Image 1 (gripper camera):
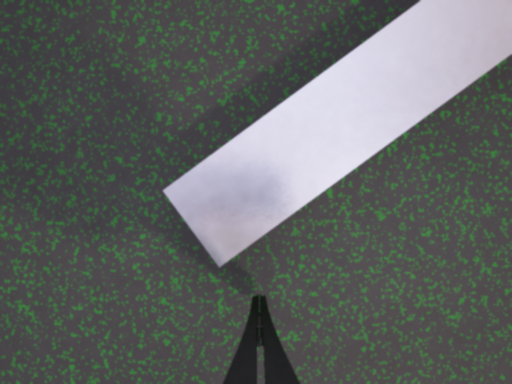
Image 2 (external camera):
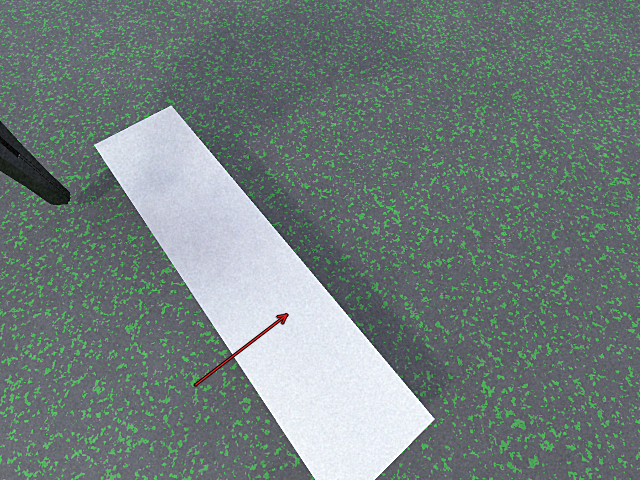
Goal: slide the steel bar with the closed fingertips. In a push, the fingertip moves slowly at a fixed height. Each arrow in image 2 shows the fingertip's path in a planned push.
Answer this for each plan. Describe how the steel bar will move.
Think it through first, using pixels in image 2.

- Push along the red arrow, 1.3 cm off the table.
Center of mass: (240, 269)
Path: (195, 385) to (286, 315)
Looking along the push, its line passes 2.9 cm right of the center of mass.
Pushing on the right turns it counterclockwise.
Answer: It slides, and turns counterclockwise by about 15° (seen from above).
